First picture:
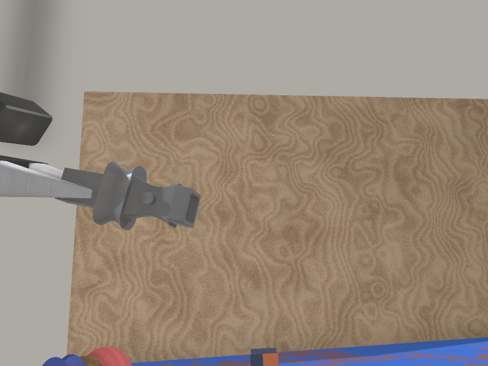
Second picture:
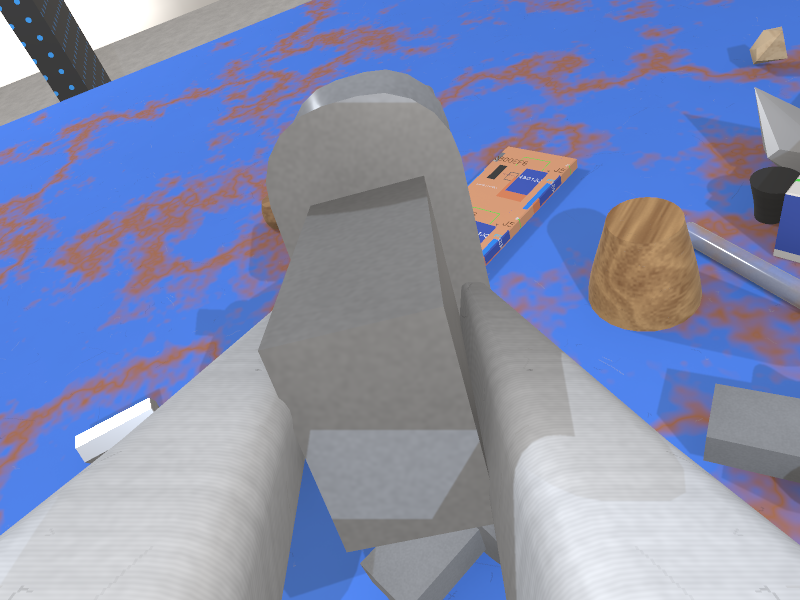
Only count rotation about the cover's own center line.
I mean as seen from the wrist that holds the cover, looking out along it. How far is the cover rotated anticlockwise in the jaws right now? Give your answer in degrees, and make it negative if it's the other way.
15.3
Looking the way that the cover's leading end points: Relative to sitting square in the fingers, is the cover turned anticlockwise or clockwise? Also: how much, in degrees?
anticlockwise, 15.3°
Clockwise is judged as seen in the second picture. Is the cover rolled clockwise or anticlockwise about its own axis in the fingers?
anticlockwise
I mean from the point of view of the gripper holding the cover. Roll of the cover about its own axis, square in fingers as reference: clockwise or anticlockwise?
anticlockwise
